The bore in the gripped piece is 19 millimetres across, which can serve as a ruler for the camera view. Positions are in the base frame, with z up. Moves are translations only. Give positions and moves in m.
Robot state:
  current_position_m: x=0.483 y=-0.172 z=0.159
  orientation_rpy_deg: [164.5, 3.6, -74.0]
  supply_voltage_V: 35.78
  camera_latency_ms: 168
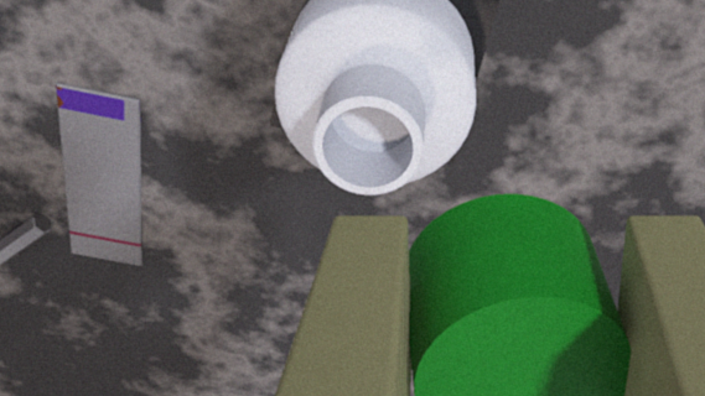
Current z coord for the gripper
0.159 m
